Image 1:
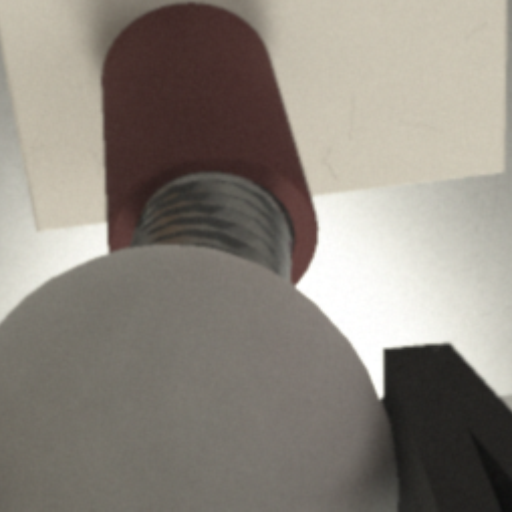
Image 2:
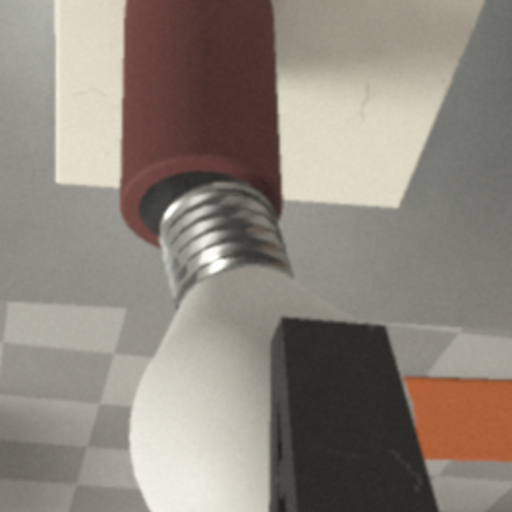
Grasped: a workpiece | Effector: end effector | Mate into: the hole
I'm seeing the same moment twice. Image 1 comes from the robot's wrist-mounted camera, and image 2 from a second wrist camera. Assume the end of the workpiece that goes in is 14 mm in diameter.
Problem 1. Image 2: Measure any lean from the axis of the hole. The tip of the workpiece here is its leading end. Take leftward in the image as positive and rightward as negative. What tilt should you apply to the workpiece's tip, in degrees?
-10°

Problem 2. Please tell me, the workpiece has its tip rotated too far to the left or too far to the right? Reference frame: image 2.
Too far to the left.

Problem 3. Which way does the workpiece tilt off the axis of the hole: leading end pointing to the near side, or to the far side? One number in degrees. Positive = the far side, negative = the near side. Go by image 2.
9
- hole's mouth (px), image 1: [213, 243]
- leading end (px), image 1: [213, 239]
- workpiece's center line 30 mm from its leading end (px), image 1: [169, 461]
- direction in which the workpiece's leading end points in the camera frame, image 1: [0.13, -0.33, 0.94]
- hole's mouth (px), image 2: [201, 210]
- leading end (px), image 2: [216, 223]
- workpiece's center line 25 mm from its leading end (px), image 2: [260, 388]
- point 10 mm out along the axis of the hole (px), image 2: [202, 282]
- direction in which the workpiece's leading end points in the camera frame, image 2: [-0.21, -0.81, 0.55]
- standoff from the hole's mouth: 1.6 mm
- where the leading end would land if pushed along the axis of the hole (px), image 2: [216, 211]
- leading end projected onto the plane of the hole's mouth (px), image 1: [211, 228]

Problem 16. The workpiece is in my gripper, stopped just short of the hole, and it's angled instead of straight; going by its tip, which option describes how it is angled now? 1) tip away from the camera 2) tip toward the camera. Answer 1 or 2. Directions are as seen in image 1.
1
